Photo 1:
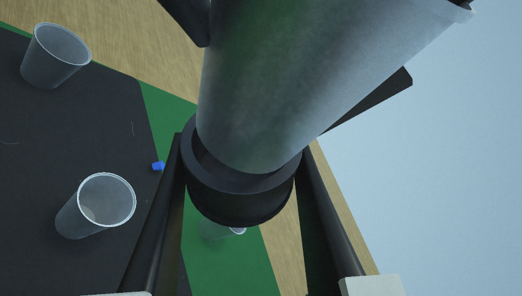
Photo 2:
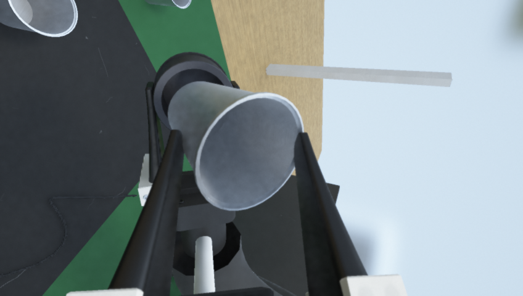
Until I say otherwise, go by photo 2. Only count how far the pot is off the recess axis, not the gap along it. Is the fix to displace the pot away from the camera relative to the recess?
No

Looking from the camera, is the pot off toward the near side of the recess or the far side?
Far side

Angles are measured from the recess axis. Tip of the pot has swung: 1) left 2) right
1

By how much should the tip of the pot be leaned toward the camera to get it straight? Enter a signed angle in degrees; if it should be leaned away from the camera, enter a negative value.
-3.0°
